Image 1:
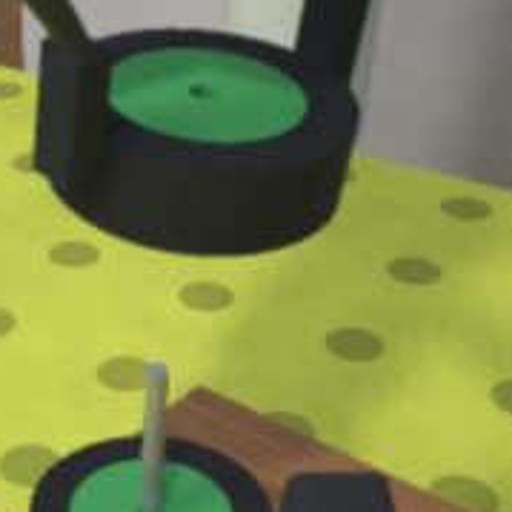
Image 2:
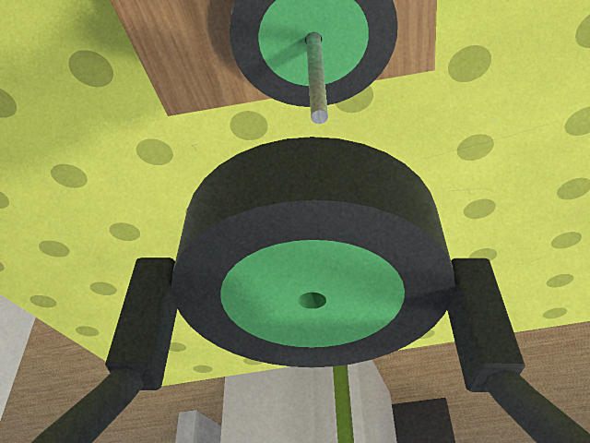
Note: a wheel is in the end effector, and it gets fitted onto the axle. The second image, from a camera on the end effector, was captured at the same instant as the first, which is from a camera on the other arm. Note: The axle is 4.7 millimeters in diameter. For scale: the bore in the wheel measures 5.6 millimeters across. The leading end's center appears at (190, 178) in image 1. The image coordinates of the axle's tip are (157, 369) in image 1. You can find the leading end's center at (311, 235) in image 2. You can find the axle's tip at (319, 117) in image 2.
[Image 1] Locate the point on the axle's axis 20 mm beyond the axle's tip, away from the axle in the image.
(161, 283)

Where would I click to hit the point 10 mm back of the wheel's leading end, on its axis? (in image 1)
(198, 128)

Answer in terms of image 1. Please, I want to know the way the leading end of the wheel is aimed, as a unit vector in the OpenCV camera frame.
[-0.04, 0.78, 0.63]

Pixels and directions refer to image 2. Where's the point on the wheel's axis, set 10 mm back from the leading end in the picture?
(311, 272)

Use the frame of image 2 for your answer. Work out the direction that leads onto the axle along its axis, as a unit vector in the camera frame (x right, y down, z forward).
[-0.02, -0.78, 0.63]

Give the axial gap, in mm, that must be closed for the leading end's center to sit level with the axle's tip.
42 mm

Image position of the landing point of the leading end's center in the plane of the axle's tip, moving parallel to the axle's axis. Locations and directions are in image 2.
(304, 111)

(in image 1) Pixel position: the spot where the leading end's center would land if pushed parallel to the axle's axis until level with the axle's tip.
(179, 366)

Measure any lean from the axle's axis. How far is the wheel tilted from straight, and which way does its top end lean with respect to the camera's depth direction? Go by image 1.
3 degrees, top end toward the camera

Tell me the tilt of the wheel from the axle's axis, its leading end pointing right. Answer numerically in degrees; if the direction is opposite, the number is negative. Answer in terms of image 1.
-5

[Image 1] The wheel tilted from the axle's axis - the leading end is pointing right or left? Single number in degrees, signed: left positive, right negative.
5

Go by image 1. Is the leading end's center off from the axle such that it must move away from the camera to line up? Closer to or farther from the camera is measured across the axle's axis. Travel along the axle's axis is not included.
No

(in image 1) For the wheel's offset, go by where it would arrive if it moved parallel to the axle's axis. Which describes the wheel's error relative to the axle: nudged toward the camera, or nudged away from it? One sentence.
It's nudged away from the camera.

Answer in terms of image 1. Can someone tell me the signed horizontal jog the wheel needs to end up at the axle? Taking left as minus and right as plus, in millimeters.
-4 mm

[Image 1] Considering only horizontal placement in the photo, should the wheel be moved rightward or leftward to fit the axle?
It should be moved leftward.

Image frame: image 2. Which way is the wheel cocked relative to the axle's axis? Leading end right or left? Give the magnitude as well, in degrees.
Right, 1 degree

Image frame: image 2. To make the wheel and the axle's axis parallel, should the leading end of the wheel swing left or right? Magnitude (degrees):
Left, 1 degree
